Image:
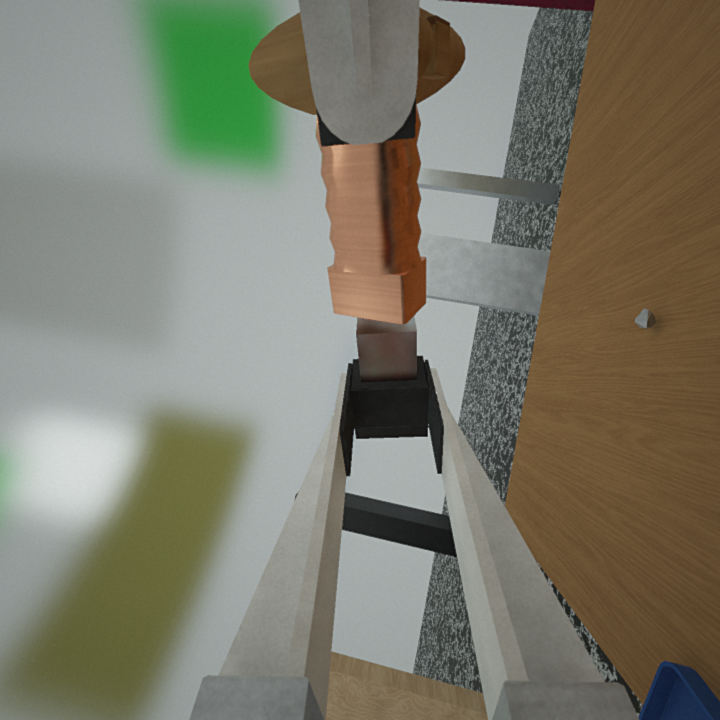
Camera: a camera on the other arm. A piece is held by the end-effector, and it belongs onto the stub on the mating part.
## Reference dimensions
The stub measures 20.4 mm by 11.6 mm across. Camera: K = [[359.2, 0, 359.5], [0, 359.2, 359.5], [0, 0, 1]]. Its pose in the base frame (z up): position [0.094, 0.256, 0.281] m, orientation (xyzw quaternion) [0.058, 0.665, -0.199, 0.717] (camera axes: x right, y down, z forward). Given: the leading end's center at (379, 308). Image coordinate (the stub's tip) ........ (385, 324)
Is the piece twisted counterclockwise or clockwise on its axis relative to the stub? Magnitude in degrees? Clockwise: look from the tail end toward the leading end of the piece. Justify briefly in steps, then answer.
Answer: Across its leading end, its midline runs from (346, 303) to (417, 313)
Matched to the stub, that would run from (340, 311) to (420, 305)
So it's rolled about 28° clockwise
Answer: clockwise, 28°

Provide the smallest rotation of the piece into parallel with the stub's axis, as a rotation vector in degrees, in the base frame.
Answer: [0, -1, -4]

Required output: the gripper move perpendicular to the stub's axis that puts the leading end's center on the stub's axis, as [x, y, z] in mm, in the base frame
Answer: [-0.5, 0.3, -1.8]

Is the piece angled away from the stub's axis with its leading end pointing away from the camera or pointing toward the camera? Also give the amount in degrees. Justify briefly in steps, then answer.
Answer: Leading end at (379, 308)
30 mm back along its center line: (373, 214)
If it were straight, that would be at (374, 216)
The difference has a component of 2.0 px away from the camera
At about 0.91 px/mm, that's 2.0 / 0.91 = 2.2 mm
Its tail end leans asin(2.2 / 30) = 4° that way, so its leading end points toward the camera
Answer: toward, 4°

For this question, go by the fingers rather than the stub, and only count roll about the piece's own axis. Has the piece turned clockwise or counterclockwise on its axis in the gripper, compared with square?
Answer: clockwise

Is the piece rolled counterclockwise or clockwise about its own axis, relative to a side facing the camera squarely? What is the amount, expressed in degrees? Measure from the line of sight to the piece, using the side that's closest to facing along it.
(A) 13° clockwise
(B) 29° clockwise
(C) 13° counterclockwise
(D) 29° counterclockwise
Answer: B

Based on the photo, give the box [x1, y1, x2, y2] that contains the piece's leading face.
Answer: [332, 294, 427, 325]

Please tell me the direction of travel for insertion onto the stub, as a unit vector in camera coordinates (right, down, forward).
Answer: [0.09, 0.80, 0.59]

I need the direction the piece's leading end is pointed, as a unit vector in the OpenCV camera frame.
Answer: [0.09, 0.85, 0.52]

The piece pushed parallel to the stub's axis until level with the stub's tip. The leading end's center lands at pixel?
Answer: (380, 323)
